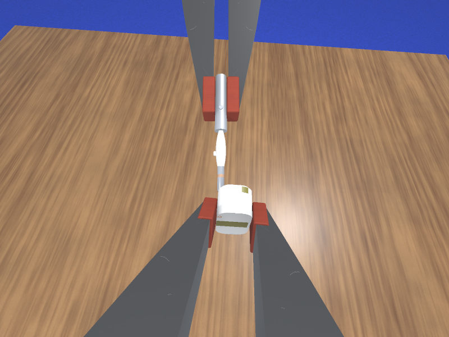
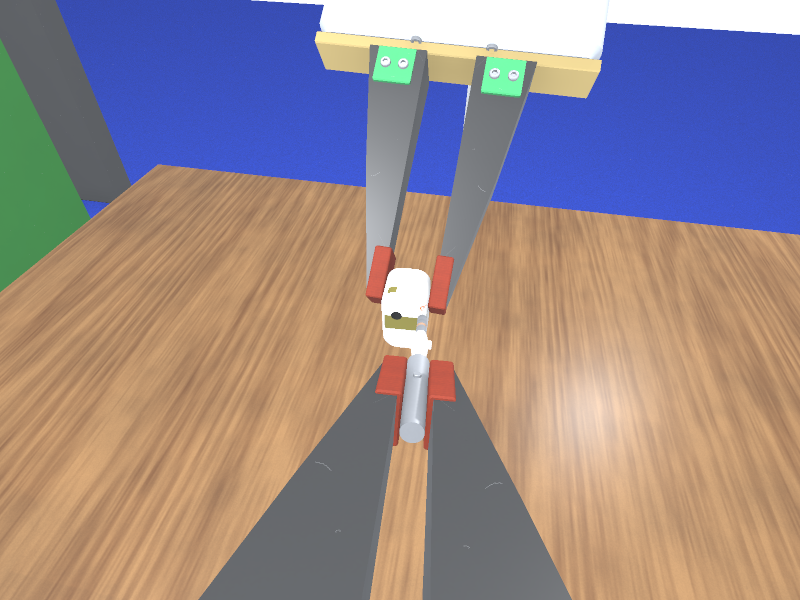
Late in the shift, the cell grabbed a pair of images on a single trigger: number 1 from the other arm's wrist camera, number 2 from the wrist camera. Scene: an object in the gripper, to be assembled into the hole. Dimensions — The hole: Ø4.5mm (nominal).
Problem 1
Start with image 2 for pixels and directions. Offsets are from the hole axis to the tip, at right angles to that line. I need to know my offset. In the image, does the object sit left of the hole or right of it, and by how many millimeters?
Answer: Right of it, 10.6 mm
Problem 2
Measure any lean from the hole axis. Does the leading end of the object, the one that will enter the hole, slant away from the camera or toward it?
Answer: away
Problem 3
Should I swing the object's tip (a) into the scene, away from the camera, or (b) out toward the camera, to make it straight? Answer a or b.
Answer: b
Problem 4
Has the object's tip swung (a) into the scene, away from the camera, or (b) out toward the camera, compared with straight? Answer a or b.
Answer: a
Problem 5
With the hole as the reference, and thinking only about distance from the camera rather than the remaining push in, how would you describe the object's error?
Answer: Closer to the camera than the target
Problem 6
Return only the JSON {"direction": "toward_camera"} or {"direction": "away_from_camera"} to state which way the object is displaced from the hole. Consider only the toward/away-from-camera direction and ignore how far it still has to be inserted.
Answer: {"direction": "toward_camera"}
